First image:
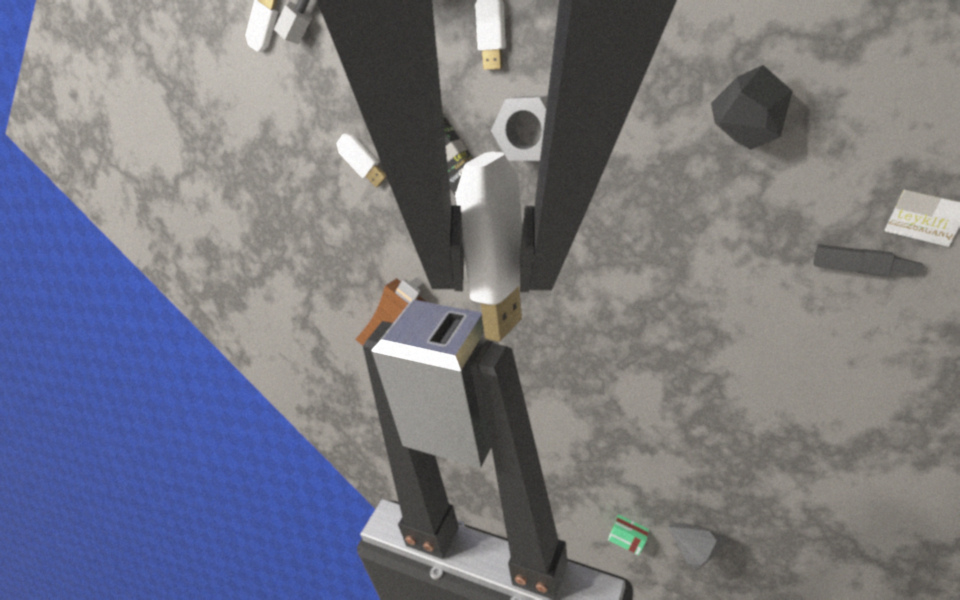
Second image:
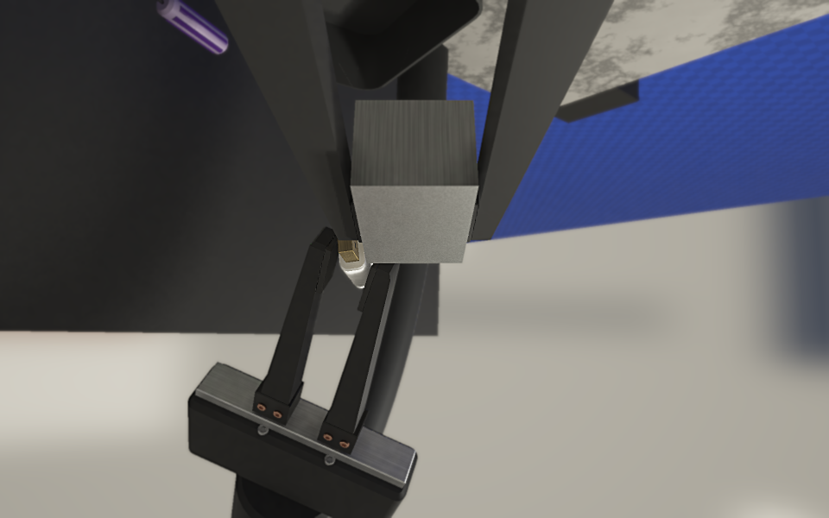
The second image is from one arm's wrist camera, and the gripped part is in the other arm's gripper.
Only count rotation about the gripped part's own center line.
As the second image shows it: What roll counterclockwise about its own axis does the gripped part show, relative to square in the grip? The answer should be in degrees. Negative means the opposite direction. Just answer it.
31

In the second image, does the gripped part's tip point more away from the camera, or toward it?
Toward

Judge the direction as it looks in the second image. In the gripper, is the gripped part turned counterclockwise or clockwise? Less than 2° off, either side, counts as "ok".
Counterclockwise

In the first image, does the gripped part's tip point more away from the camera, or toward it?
Away

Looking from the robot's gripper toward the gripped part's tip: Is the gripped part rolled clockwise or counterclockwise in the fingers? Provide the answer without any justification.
Clockwise
